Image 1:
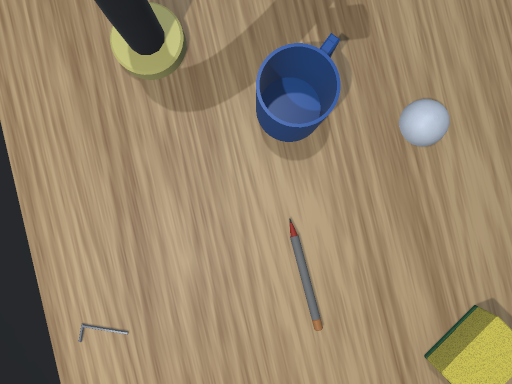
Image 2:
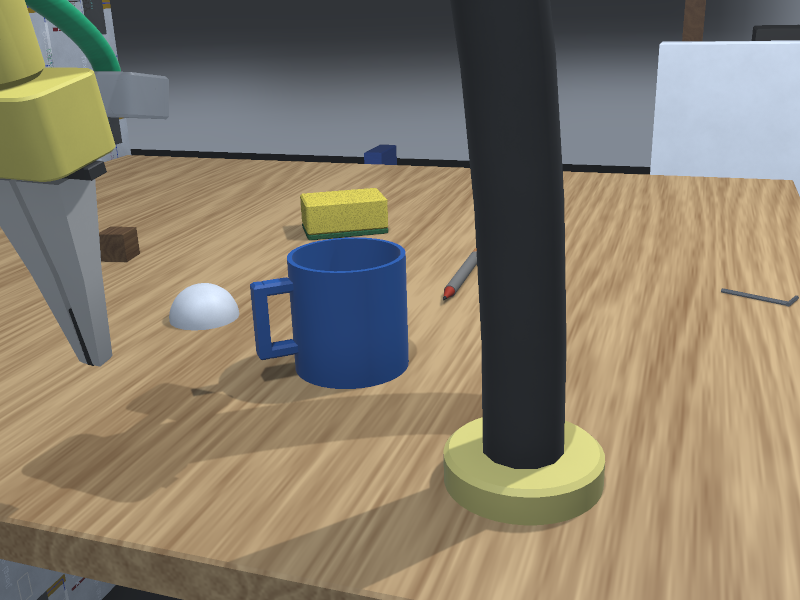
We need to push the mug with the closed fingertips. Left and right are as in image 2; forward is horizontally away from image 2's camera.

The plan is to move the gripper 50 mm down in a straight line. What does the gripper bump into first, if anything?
Nothing
